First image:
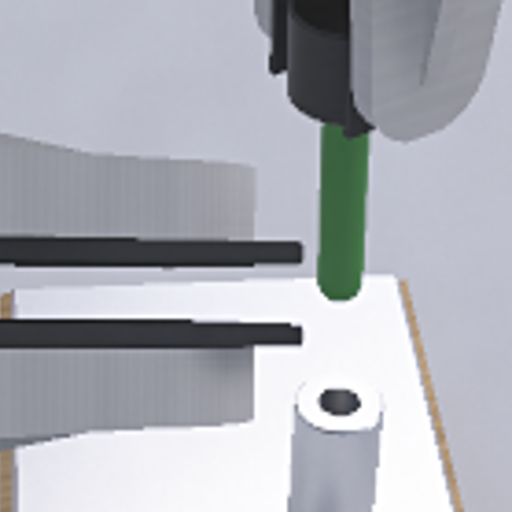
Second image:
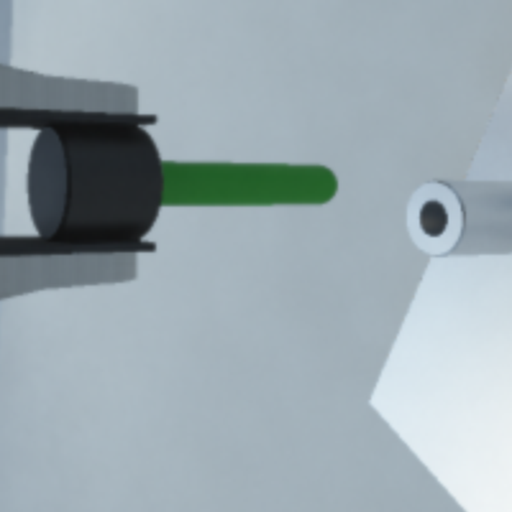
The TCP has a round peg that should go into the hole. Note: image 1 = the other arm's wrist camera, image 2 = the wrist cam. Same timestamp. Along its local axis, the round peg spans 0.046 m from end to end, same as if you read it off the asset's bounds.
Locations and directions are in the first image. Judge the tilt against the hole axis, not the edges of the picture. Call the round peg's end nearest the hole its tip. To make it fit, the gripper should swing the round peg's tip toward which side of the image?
Left
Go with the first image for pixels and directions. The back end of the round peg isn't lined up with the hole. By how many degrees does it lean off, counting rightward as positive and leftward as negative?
-2°
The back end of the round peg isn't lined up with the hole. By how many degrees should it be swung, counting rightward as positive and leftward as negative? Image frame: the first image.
+2°
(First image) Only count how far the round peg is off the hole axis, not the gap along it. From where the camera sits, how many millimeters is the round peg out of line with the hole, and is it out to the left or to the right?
1.1 mm, to the left
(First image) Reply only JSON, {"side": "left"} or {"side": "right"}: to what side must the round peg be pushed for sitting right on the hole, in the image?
{"side": "right"}
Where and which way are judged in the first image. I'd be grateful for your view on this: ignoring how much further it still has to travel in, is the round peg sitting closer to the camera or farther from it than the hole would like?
closer
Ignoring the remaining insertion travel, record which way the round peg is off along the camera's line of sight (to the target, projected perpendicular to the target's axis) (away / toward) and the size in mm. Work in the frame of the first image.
Toward, 8.0 mm
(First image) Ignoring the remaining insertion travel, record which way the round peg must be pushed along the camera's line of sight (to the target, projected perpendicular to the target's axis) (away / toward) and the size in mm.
Away, 8.0 mm
